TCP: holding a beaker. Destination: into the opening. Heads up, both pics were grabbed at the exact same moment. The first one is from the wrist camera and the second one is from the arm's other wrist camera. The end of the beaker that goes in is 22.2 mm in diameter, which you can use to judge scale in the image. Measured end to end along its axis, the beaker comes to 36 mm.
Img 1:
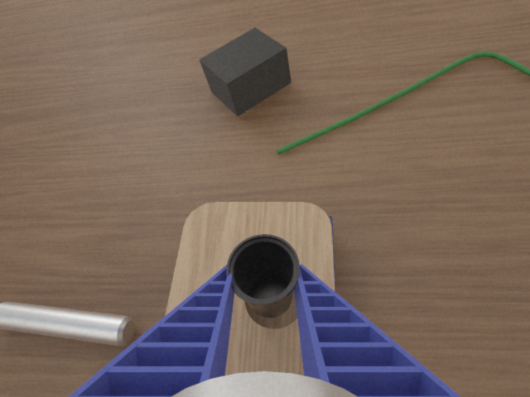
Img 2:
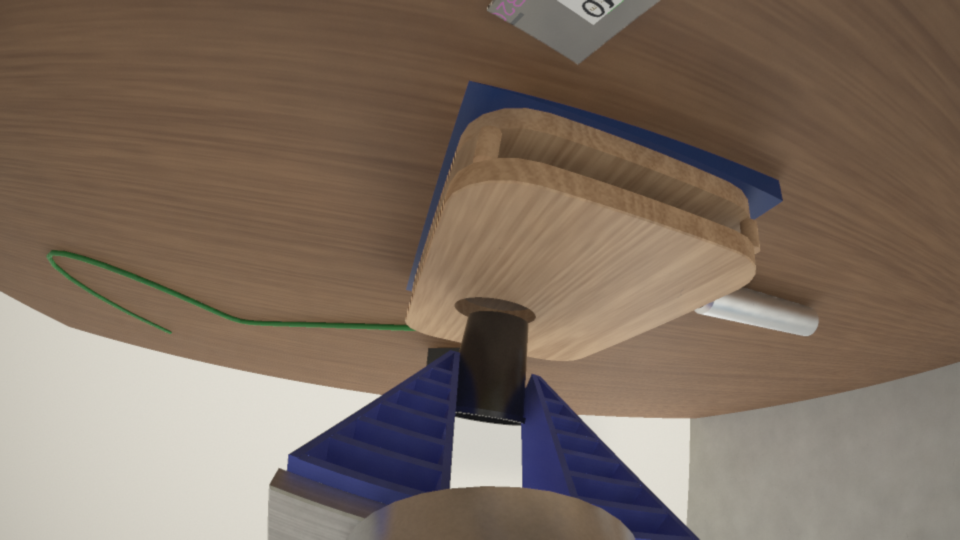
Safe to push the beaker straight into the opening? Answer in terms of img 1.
Yes. It's lined up and straight, so guide it straight in.
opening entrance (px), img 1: [274, 297]
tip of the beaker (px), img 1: [270, 294]
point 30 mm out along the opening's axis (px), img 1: [269, 276]
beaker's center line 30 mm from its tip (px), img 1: [264, 272]
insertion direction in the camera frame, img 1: [0.10, 0.55, 0.83]
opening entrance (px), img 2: [494, 312]
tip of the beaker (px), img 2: [498, 321]
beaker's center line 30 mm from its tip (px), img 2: [485, 402]
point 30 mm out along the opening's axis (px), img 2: [482, 393]
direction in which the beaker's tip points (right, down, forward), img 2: [0.15, -0.91, 0.38]
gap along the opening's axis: 2.9 mm
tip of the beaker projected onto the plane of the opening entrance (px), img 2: [499, 313]
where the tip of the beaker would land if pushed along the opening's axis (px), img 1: [270, 296]
